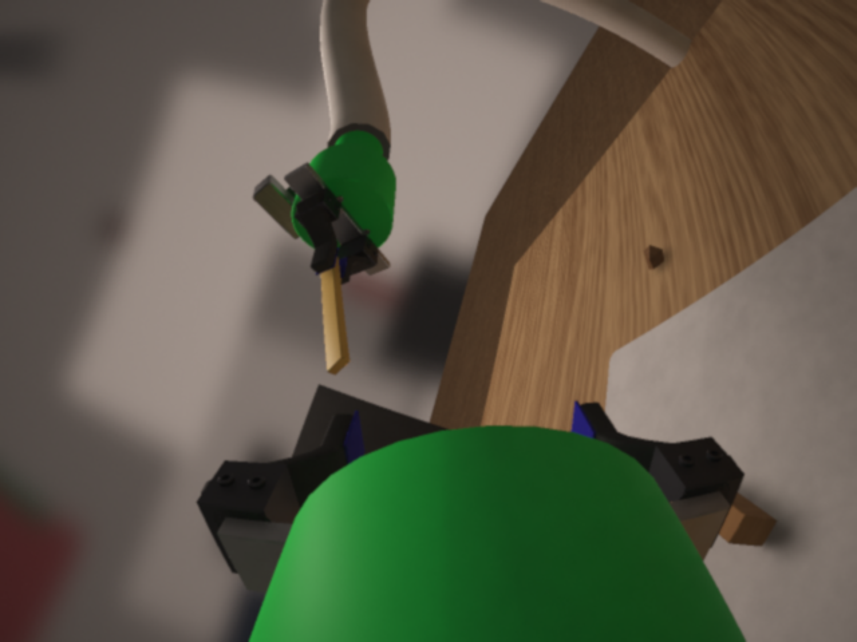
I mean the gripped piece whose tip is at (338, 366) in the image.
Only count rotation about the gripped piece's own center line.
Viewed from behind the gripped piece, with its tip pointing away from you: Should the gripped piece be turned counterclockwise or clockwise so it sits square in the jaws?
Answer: counterclockwise
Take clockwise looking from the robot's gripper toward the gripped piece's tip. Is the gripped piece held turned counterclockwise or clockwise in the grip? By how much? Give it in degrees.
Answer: 18° clockwise
